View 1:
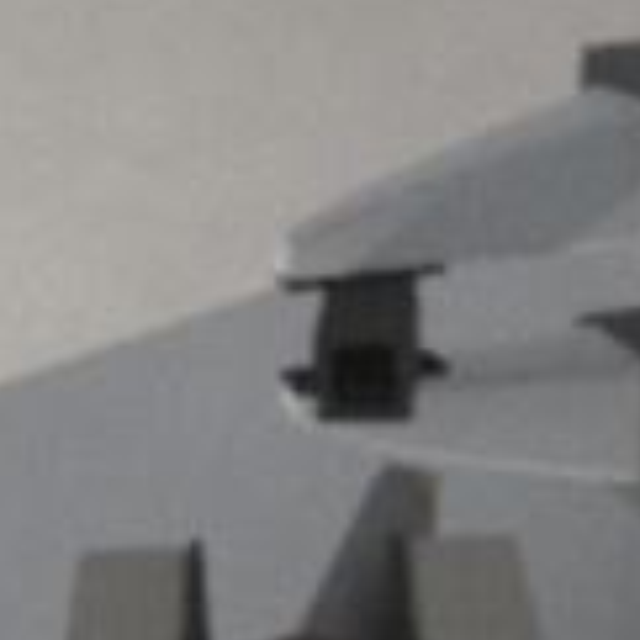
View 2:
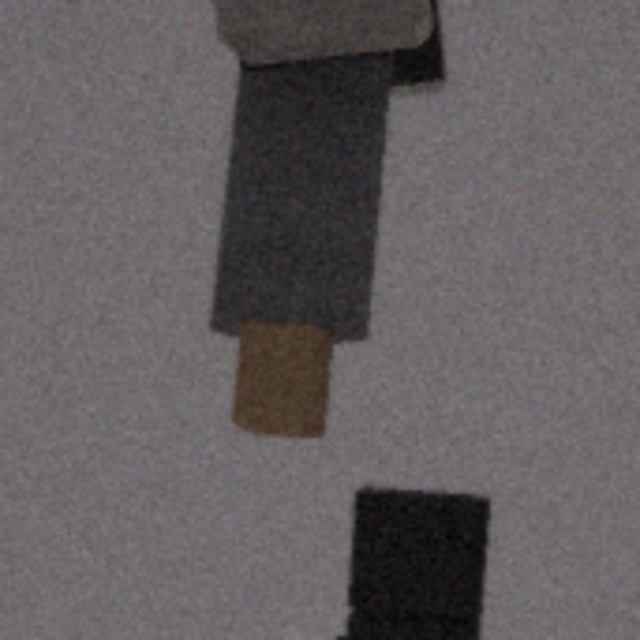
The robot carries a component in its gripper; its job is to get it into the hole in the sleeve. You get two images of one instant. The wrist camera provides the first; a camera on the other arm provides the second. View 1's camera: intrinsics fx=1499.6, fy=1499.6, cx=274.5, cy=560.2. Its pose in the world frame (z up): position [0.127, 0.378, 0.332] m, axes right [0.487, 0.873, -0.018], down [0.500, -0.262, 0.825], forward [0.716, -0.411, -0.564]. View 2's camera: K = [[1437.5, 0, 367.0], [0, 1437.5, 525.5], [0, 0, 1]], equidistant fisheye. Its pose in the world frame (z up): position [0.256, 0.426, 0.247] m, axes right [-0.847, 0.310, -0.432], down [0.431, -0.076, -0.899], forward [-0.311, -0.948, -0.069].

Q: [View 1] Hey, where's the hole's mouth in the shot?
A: (363, 376)

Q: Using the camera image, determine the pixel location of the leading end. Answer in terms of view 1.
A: (409, 492)

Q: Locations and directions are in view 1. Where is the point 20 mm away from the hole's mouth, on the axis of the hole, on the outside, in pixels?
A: (349, 461)

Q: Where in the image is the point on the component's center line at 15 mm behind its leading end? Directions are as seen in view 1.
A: (379, 563)

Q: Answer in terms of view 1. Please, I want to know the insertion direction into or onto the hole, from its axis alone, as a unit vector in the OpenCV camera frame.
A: [0.11, -0.44, 0.89]

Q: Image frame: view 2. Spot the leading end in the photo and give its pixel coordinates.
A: (278, 431)

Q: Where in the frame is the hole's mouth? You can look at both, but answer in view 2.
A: (424, 493)

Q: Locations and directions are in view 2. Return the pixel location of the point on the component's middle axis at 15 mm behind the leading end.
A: (299, 217)

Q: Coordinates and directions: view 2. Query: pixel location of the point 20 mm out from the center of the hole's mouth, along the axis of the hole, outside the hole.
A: (444, 208)

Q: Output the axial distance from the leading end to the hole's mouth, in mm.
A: 4

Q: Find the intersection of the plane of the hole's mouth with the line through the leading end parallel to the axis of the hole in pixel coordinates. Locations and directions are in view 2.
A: (274, 485)

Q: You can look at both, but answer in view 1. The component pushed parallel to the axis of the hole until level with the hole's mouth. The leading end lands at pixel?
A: (410, 477)

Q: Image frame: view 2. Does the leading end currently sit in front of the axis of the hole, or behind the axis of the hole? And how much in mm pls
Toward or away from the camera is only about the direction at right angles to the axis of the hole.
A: 3 mm in front

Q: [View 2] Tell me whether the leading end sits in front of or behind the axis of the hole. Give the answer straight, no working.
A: In front

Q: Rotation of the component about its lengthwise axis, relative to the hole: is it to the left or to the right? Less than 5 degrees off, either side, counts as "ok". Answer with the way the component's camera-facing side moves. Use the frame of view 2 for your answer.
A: Left

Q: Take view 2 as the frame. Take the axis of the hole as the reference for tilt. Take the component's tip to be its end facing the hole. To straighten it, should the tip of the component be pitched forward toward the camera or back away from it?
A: The tip should be pitched back away from the camera.

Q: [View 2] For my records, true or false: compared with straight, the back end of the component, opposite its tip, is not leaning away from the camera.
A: False

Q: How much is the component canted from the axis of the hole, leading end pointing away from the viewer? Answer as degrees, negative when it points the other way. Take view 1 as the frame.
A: -1
